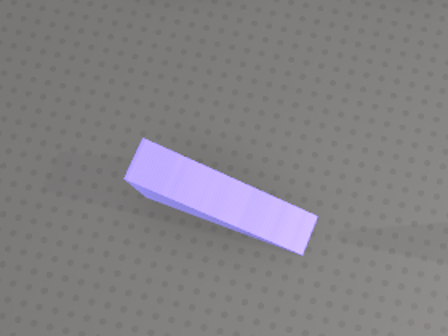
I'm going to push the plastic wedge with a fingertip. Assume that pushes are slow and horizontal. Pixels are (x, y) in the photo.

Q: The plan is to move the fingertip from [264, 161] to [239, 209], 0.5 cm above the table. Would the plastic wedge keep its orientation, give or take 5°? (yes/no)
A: no
